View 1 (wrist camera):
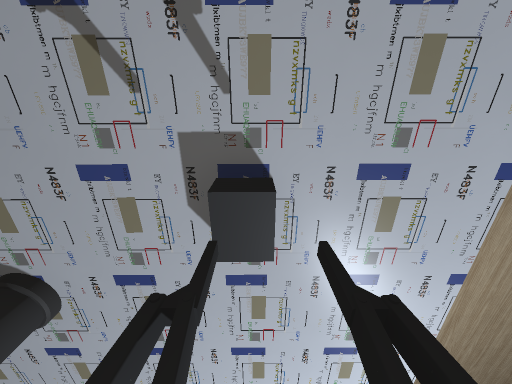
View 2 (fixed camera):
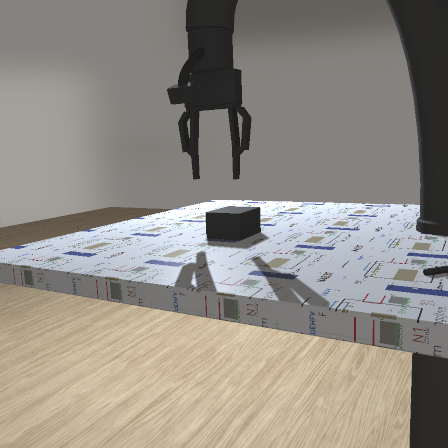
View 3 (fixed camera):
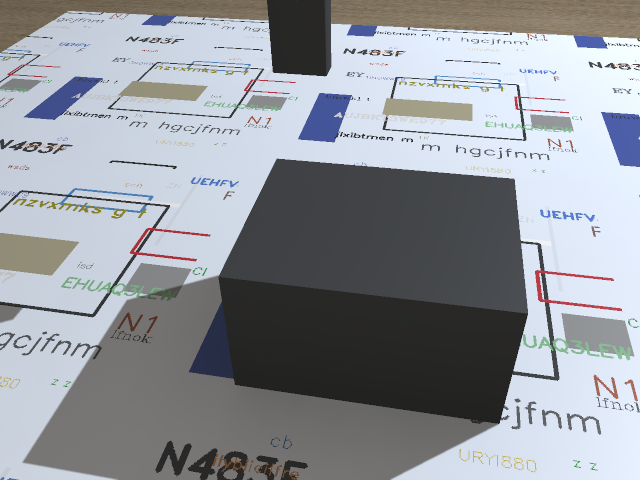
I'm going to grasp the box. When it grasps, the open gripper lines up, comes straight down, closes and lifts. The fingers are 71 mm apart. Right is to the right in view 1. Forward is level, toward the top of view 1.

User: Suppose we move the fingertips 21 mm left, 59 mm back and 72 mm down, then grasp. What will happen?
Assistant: It's held firmly, and lifts cleanly.

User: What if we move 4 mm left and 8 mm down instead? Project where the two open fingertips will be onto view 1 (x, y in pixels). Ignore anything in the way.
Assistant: [213, 241] and [309, 241]

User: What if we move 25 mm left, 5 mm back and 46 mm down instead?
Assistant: [200, 221] and [276, 221]

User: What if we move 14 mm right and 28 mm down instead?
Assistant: [240, 227] and [324, 227]

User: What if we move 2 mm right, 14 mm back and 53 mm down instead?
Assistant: [230, 225] and [302, 226]
